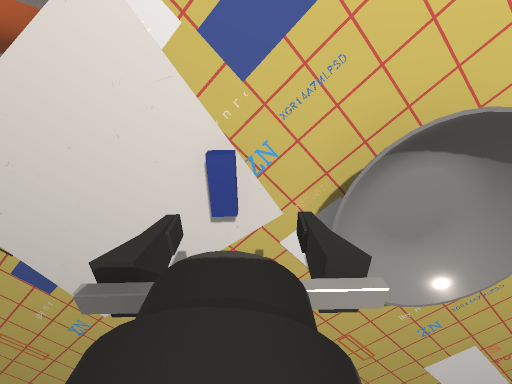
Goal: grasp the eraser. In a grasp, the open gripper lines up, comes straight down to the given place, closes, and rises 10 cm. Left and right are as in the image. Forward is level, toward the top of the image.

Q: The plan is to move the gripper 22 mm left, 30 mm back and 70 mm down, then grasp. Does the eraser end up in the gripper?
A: Yes.
